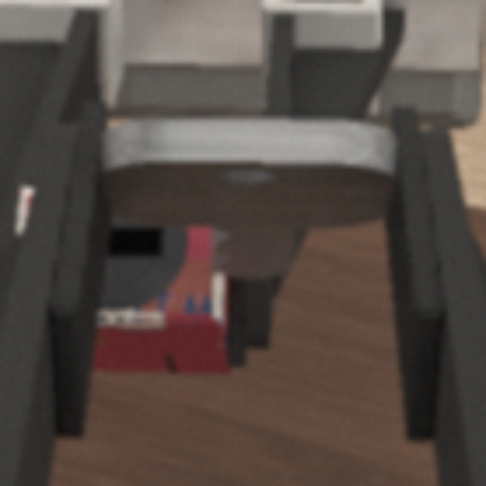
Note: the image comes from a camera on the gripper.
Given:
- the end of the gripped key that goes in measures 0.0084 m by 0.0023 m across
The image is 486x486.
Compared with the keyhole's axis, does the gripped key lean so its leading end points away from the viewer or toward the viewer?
Away
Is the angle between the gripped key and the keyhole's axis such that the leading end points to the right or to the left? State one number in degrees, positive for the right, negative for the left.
-1
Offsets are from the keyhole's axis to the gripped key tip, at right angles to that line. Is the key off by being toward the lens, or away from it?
Toward the lens, 6.1 mm.
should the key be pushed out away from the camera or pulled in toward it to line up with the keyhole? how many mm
pushed out away from the camera, 6.1 mm
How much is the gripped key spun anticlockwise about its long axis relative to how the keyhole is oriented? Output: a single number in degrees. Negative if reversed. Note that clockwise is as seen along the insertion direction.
+1
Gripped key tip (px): (247, 266)
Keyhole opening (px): (117, 241)
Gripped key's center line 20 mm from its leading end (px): (248, 222)
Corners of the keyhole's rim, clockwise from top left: (72, 225), (163, 228), (162, 257), (70, 255)
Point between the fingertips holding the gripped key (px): (249, 162)
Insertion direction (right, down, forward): [0.01, 0.36, 0.93]
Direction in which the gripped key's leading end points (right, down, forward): [-0.03, 0.31, 0.95]
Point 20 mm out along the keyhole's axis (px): (95, 183)
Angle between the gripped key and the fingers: 47°
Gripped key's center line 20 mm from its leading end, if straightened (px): (240, 210)
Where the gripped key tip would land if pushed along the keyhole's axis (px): (248, 267)
